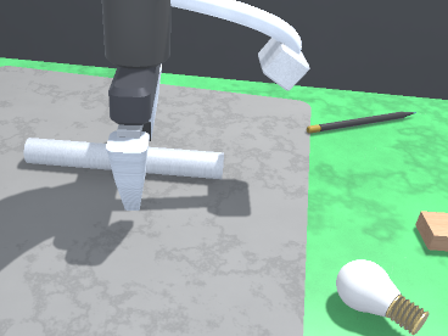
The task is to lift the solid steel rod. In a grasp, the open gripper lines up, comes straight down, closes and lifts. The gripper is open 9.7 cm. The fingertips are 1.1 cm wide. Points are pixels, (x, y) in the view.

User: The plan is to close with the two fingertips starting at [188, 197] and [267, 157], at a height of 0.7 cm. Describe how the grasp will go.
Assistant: A finger catches its edge, and pushes it aside.
